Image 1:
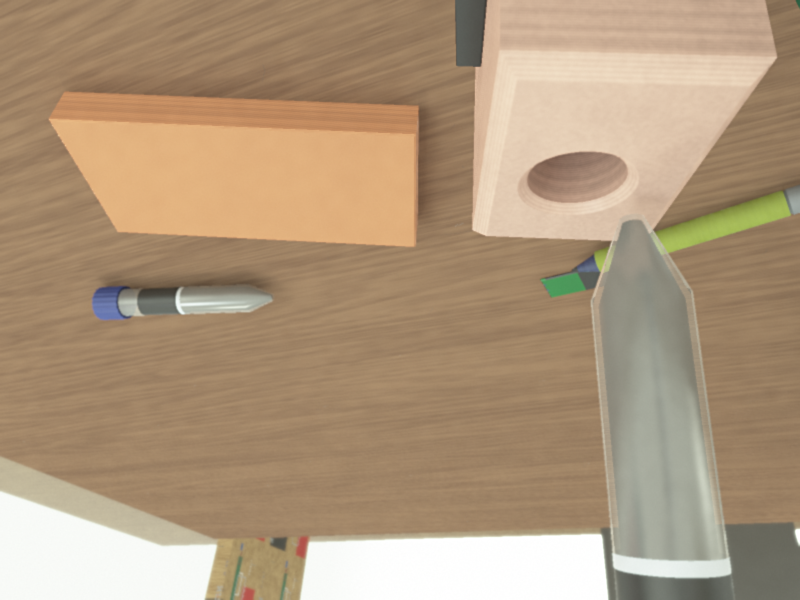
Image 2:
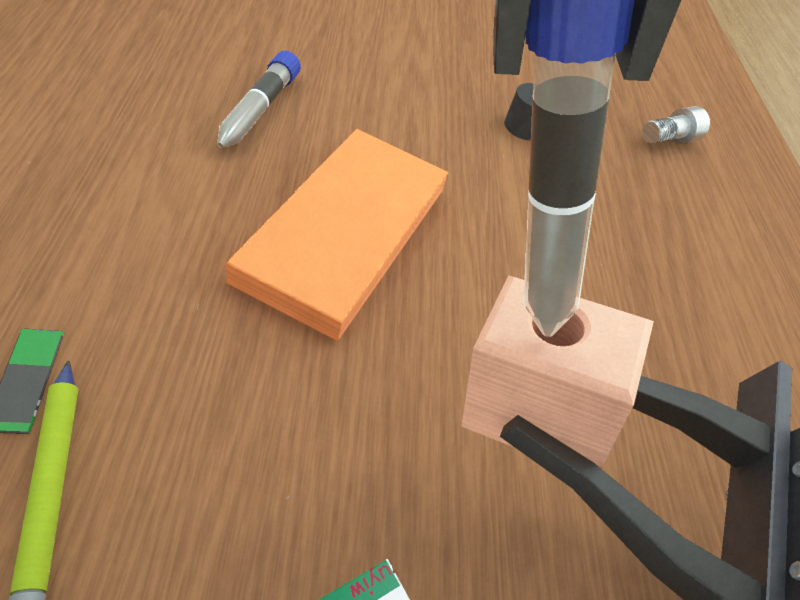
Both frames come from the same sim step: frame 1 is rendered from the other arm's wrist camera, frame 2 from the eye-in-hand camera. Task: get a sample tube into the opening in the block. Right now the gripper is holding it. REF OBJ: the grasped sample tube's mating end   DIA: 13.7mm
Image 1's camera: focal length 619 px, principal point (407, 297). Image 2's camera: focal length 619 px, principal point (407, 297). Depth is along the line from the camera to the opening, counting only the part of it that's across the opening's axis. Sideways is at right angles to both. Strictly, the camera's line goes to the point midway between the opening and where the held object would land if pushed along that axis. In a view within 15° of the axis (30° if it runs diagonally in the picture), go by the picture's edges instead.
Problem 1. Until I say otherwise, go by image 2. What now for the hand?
Tilt the sample tube's tail end 6° to the right and 3° further from the camera, pivoting on its tip. Move the sample tube 2 mm to the right and 8 mm further from the camera. Then slide it straight in.
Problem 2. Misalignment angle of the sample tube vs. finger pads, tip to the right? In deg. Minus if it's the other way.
7
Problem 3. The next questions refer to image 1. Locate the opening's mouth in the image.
(577, 186)
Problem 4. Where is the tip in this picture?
(631, 218)
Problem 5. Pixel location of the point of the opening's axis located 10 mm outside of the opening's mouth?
(580, 246)
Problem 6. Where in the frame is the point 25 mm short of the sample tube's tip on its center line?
(650, 387)
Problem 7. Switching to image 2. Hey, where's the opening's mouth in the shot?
(559, 322)
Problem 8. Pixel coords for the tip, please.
(548, 331)
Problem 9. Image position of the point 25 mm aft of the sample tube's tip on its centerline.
(554, 265)
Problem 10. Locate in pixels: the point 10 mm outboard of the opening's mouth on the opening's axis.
(566, 298)
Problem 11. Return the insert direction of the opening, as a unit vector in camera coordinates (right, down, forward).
[-0.02, 0.68, 0.73]
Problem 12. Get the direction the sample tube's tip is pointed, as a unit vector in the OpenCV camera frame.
[0.11, 0.67, 0.73]
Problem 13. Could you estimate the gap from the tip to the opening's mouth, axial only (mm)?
4
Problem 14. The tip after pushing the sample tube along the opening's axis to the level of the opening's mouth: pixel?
(545, 341)
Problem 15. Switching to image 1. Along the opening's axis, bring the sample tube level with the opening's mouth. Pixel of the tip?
(629, 194)
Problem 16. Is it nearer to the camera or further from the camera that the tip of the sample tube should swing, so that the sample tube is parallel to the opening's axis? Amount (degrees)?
7° further
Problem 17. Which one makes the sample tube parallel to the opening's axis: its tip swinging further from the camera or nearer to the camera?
further
